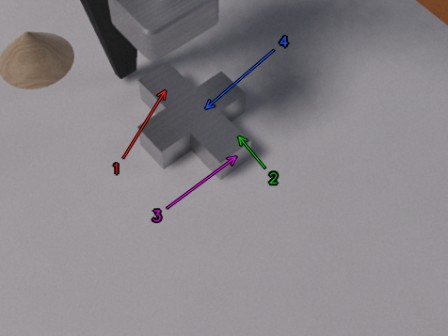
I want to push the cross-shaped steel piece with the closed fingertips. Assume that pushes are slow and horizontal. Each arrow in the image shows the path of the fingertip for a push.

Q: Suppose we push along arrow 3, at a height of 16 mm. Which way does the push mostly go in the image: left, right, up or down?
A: right

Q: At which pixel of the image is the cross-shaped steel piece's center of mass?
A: (193, 119)

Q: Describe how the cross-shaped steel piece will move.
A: It slides, and turns counterclockwise by about 20° (seen from above).
